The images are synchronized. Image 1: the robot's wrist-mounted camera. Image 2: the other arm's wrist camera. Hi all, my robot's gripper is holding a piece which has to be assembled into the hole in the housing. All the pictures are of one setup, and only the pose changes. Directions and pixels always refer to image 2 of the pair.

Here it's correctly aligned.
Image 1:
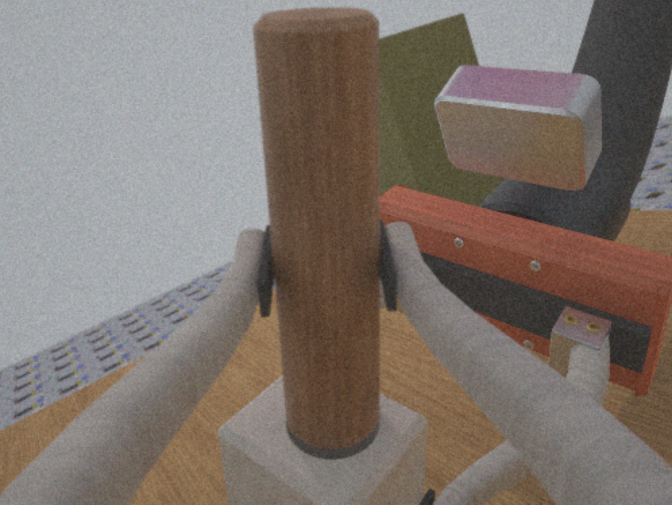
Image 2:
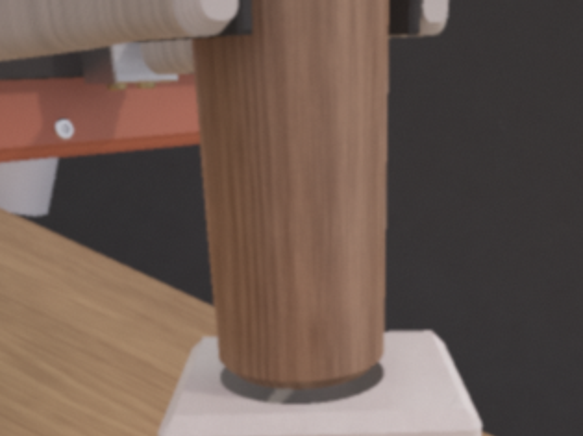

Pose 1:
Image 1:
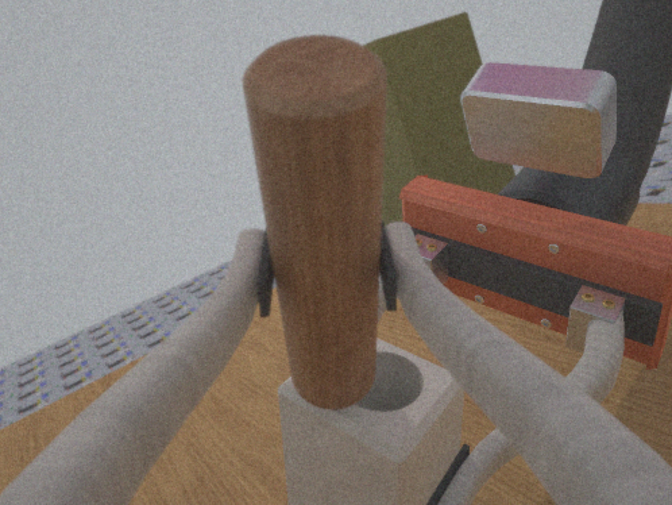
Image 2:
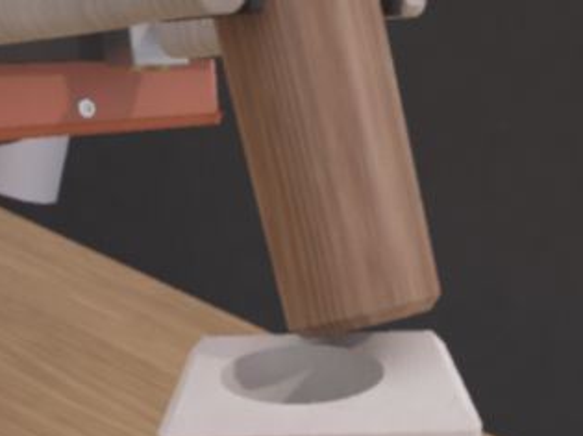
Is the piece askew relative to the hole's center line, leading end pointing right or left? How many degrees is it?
right, 12.4 deg
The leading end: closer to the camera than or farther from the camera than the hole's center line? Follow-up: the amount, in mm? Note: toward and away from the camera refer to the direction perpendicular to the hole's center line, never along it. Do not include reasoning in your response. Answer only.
farther, 10 mm
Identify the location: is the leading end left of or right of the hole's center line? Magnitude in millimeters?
right, 11 mm
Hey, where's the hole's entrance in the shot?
(302, 372)

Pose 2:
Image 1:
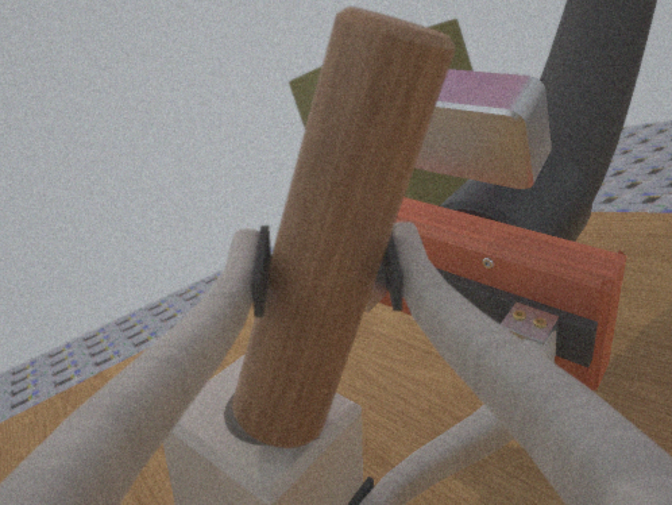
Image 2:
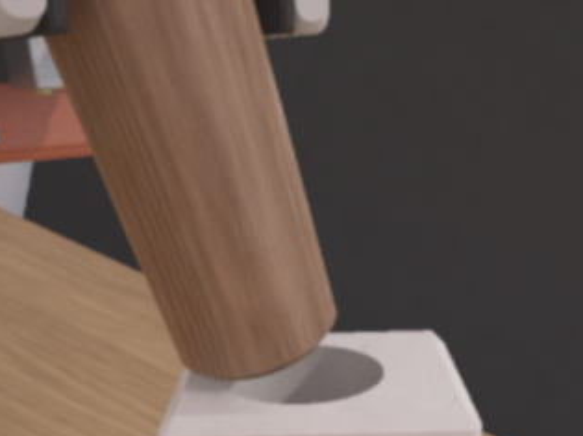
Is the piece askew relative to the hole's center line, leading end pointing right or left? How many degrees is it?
right, 13.4 deg
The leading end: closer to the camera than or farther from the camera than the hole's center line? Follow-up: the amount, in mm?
farther, 4 mm
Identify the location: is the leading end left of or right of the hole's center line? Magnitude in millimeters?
left, 6 mm
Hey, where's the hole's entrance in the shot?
(302, 372)

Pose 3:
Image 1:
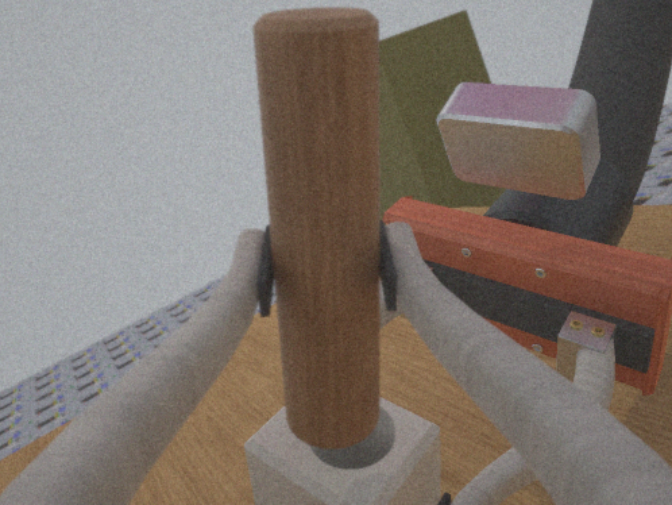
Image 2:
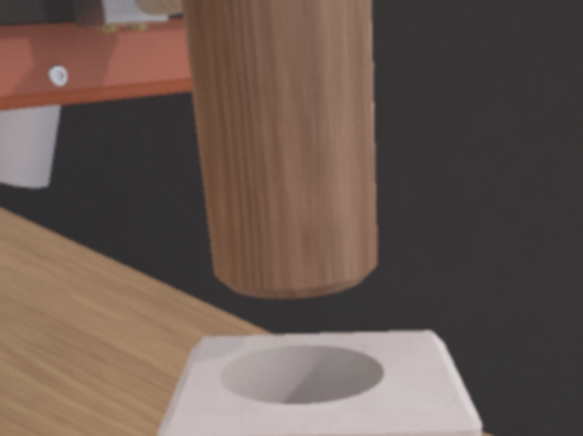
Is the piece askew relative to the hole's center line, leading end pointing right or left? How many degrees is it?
right, 2.0 deg
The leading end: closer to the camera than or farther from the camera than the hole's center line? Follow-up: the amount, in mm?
farther, 8 mm
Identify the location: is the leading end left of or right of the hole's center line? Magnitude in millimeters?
0 mm
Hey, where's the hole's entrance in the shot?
(302, 372)

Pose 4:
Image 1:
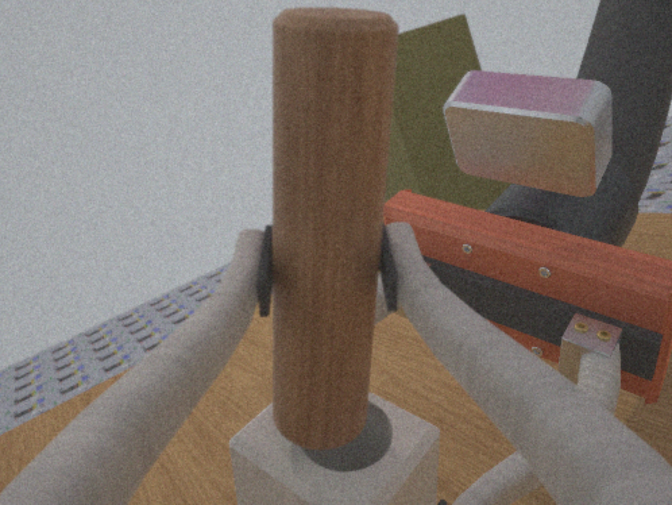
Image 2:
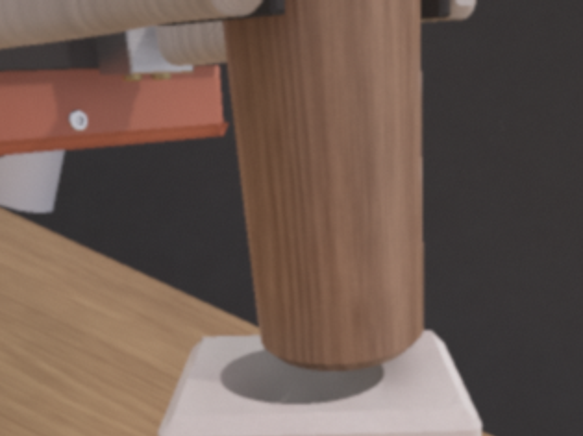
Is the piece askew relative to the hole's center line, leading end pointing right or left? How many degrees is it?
right, 3.0 deg
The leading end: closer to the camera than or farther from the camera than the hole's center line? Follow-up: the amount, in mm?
farther, 3 mm
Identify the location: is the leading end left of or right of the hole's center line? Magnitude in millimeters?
right, 6 mm
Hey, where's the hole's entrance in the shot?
(302, 372)

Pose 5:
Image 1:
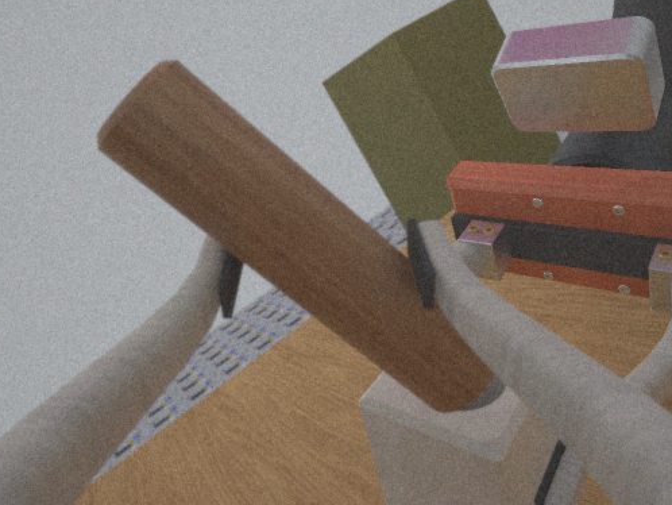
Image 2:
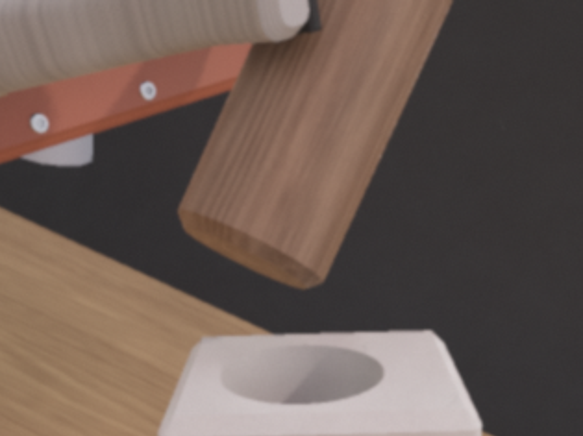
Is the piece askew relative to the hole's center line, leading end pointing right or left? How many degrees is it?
left, 27.7 deg
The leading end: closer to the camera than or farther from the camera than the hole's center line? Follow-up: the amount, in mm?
farther, 12 mm
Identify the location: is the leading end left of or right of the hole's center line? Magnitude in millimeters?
left, 8 mm
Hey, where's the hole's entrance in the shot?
(302, 372)
